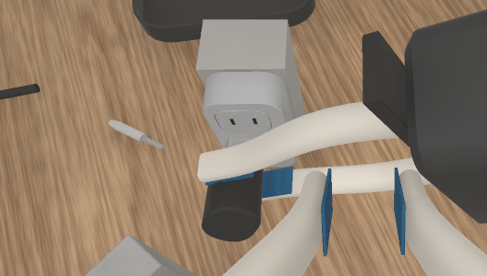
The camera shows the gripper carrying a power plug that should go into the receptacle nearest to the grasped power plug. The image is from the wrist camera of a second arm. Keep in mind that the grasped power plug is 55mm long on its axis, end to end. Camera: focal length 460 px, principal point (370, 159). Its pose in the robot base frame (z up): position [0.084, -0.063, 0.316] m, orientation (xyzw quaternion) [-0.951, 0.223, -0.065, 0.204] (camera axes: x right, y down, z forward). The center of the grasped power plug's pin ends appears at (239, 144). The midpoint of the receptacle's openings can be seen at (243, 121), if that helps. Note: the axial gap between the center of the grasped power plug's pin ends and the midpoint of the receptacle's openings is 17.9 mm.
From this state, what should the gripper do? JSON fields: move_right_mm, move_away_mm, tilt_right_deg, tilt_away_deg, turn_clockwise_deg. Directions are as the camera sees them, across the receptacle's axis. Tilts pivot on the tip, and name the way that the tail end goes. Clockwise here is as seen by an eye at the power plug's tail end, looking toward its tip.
{"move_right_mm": 1.0, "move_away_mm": 7.1, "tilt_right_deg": 0, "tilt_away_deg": 20, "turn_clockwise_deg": -35}

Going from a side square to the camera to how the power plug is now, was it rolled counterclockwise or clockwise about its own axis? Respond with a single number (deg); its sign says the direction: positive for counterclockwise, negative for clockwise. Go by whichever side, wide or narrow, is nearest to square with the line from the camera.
-20

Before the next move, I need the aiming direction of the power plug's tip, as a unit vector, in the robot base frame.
[0.32, 0.89, -0.33]

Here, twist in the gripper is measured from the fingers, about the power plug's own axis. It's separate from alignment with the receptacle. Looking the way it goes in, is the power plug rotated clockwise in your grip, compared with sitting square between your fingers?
No

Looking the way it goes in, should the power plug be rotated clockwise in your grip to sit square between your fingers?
Yes

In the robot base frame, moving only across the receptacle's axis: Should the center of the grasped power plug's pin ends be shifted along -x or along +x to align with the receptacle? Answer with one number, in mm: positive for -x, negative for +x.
0.7

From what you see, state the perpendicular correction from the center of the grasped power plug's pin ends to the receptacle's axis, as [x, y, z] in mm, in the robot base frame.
[-0.7, 0.3, -7.1]

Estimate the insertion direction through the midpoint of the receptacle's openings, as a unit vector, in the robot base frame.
[0.42, 0.91, 0.00]
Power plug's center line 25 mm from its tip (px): (236, 178)
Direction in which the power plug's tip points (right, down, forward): [-0.12, -0.72, 0.69]
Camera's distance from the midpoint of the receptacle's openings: 27.5 cm
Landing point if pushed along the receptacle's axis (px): (242, 115)
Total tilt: 20°
